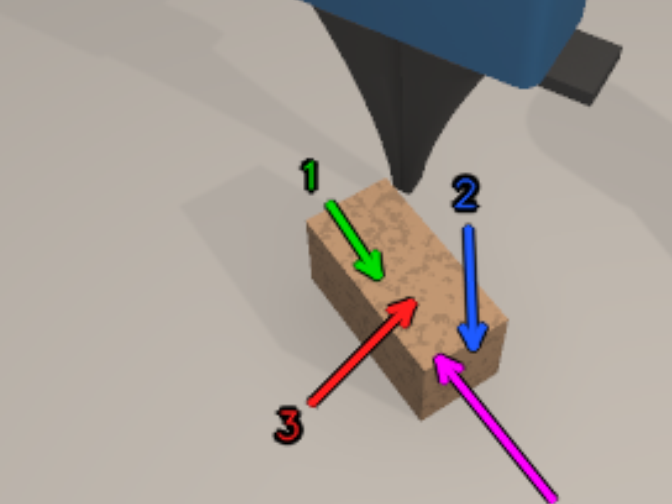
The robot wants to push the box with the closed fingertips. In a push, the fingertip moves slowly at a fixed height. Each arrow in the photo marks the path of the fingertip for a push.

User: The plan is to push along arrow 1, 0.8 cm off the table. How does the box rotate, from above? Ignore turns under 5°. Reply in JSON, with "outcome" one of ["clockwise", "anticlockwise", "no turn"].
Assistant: {"outcome": "no turn"}
